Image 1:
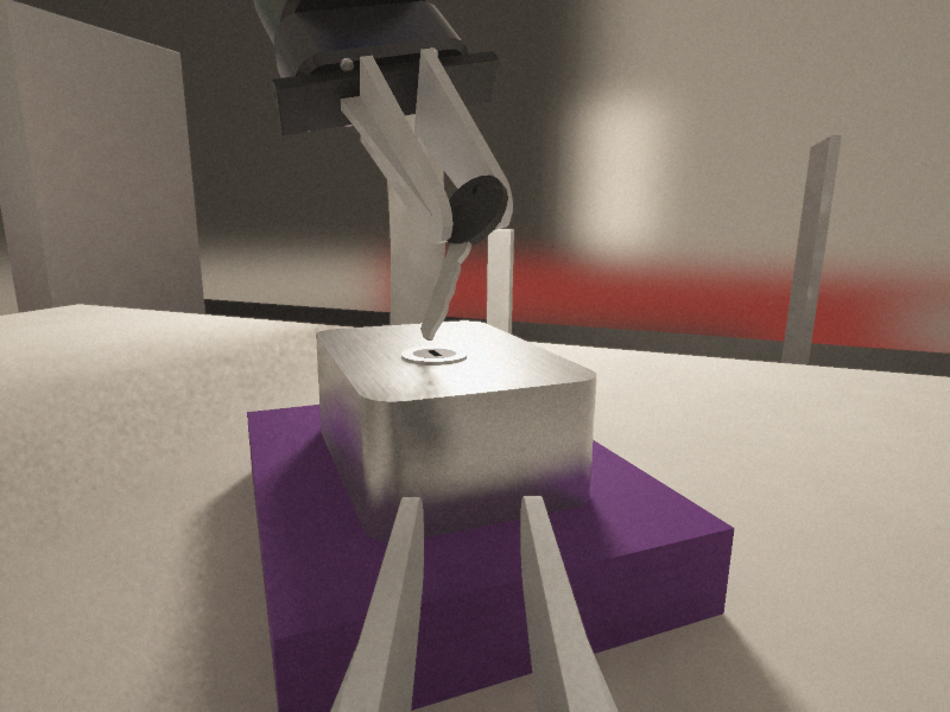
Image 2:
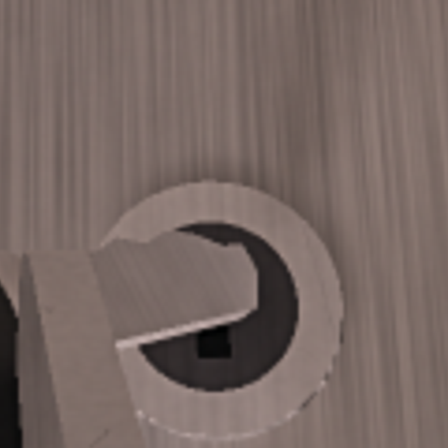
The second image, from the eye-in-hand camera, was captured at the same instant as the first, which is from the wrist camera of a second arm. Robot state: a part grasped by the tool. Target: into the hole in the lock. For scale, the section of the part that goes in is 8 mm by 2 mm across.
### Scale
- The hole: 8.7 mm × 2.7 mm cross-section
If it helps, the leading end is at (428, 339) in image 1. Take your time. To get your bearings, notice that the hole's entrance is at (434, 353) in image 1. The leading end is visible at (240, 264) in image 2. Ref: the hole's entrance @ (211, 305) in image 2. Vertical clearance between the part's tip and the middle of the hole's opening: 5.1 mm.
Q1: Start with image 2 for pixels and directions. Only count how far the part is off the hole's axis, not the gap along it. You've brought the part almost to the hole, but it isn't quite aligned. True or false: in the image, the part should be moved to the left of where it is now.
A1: True
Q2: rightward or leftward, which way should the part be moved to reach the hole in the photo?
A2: leftward
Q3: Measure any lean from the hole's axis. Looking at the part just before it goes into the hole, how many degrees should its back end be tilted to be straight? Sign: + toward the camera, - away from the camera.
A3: -16°
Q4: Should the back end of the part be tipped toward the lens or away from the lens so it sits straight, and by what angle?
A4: Away from the lens, 16°
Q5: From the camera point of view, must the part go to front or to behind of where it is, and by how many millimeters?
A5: To front, 1.3 mm
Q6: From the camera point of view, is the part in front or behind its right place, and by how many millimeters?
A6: Behind, 1.3 mm
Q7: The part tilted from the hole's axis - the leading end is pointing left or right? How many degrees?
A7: Right, 30°
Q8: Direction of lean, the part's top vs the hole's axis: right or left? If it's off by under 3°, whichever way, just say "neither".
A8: Left
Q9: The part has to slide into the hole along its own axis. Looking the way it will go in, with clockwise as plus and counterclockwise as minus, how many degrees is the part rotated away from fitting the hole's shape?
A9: -24°
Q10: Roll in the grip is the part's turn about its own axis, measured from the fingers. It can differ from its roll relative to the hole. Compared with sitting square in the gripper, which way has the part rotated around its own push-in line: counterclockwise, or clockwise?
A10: It has rotated counterclockwise, by 32 degrees.
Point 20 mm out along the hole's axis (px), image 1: (434, 290)
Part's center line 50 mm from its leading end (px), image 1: (475, 203)
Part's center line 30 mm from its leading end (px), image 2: (27, 307)
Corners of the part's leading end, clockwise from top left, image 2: (223, 256), (242, 244), (257, 271), (238, 283)
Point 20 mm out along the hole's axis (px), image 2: (192, 231)
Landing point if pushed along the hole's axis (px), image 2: (244, 282)
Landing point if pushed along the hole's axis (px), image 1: (428, 355)
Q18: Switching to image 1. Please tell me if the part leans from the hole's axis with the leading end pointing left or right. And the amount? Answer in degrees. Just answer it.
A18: Left, 19°
